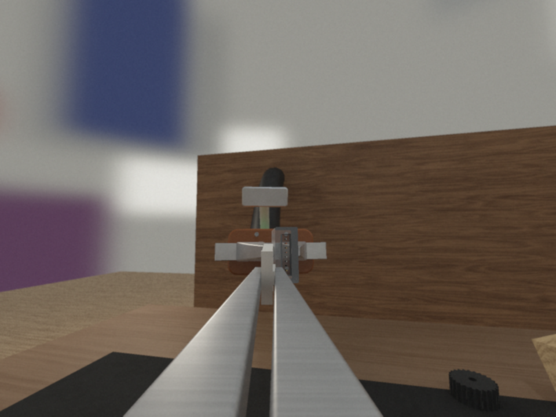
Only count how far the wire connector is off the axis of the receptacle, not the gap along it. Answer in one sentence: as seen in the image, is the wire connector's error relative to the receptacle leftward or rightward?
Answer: Its error is leftward.

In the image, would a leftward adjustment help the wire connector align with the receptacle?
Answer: No

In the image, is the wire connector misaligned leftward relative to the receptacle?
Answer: Yes

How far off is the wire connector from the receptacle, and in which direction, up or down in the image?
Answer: 6.4 mm down

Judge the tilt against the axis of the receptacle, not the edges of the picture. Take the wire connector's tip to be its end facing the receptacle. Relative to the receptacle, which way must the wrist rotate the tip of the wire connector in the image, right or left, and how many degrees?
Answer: Left, 6 degrees

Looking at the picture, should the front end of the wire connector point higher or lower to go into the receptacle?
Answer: lower
